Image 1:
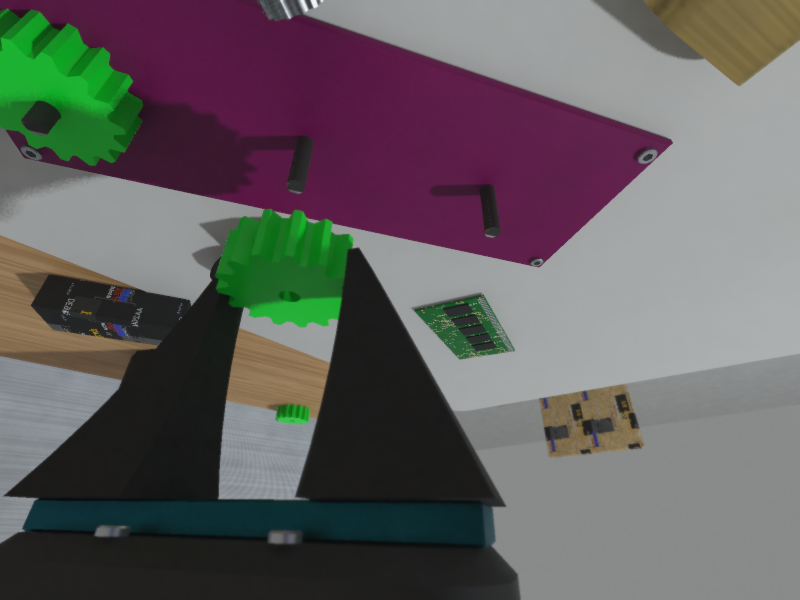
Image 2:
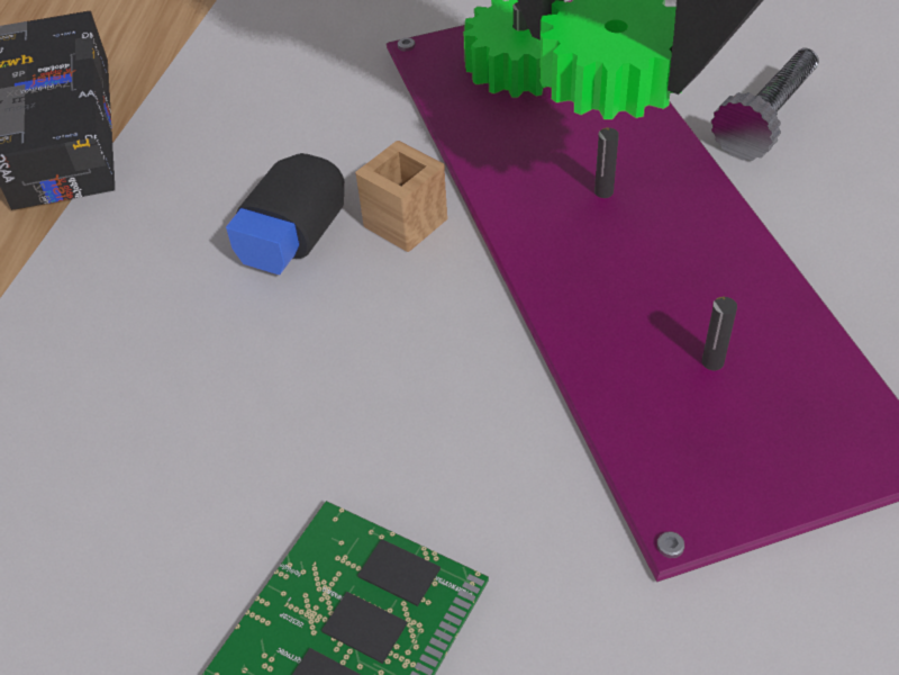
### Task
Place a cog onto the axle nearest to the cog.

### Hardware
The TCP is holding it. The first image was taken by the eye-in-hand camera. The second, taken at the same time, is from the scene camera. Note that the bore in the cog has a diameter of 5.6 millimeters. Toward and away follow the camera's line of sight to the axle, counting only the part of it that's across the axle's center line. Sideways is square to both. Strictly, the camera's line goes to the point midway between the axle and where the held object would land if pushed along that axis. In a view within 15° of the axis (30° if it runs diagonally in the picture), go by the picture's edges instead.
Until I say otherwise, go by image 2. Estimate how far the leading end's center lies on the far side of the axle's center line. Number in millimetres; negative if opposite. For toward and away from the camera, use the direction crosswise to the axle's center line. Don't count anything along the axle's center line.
-4.9
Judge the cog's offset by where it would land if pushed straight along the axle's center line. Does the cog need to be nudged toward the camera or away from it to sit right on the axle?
Away from it
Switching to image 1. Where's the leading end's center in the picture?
(297,255)
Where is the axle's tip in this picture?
(295,186)
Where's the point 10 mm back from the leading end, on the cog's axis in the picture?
(291,285)
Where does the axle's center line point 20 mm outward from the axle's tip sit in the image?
(283,239)
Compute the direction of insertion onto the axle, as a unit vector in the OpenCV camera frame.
[0.02, -0.86, 0.51]
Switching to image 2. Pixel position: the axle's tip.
(608,134)
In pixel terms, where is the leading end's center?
(612,73)
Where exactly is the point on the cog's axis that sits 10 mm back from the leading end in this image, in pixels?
(615,38)
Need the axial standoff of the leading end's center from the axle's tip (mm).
22.6 mm
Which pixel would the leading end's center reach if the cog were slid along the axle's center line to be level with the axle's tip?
(606,145)
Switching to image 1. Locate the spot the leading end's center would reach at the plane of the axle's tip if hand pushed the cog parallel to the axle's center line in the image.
(309,196)
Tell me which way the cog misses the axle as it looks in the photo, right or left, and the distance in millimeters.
Right, 4.4 millimeters
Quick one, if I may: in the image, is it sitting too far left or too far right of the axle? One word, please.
right
